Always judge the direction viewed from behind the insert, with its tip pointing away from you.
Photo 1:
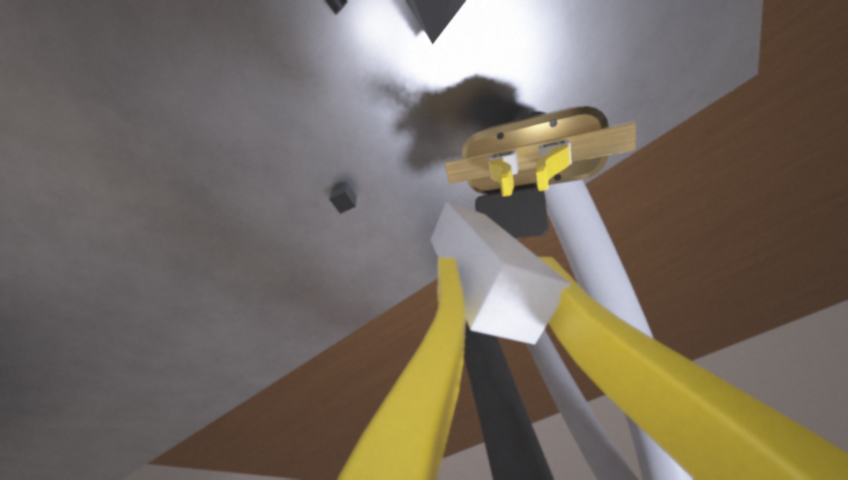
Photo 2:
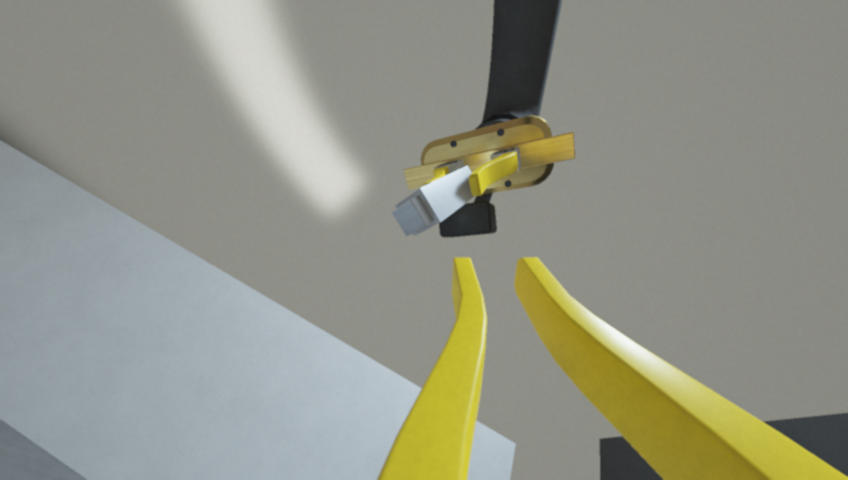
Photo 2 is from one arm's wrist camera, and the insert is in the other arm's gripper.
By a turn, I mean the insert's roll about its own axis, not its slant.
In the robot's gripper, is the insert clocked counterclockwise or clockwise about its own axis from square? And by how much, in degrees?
clockwise, 21°
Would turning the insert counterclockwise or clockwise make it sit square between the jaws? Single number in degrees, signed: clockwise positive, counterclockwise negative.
-21
